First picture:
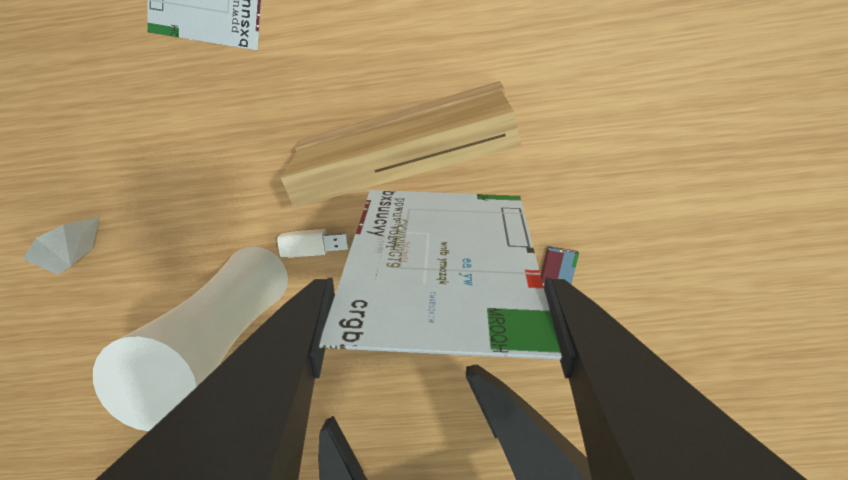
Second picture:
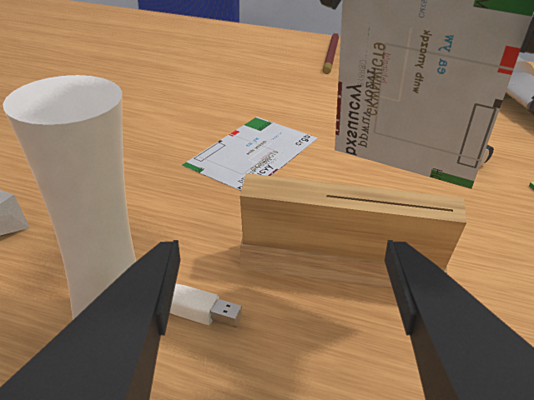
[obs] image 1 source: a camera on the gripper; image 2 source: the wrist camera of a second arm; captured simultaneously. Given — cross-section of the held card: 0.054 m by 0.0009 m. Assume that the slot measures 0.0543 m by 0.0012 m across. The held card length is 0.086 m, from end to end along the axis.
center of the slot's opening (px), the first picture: x=438, y=153
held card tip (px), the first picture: x=444, y=193
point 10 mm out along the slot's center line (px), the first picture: x=439, y=162
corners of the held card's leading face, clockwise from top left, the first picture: x=373, y=189, x=516, y=195, x=515, y=197, x=374, y=192
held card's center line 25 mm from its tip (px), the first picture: x=443, y=225
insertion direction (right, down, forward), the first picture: [0.00, -0.46, 0.89]
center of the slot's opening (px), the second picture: x=388, y=203
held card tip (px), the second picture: x=400, y=168
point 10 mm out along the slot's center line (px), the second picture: x=393, y=187
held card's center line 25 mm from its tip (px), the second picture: x=409, y=118
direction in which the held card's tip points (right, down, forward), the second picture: [0.06, 0.66, 0.75]
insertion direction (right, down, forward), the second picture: [0.01, 0.66, 0.75]
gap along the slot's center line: 27.3 mm
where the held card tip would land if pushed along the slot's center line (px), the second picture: x=388, y=213
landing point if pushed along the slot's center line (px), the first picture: x=442, y=167

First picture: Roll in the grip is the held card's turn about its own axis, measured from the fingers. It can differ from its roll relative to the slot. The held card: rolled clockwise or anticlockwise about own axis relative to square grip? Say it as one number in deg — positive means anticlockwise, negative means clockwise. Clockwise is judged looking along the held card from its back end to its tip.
-1

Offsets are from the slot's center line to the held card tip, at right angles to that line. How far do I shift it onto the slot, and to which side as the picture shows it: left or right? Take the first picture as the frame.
0.7 mm to the left

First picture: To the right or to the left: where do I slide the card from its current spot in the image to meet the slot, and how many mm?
To the left, 0.7 mm

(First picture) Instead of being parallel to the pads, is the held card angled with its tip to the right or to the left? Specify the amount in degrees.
3 degrees right

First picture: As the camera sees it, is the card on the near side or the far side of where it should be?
the far side

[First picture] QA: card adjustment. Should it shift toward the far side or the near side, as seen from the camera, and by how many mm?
Near side, 5.9 mm

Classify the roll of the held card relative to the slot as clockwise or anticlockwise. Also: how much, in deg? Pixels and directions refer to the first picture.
17 degrees clockwise

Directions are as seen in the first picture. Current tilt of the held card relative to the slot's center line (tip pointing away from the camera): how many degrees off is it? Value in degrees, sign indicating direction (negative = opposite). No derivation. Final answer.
-1

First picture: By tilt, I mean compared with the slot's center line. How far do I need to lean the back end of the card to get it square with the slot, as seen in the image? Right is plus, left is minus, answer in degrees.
3°
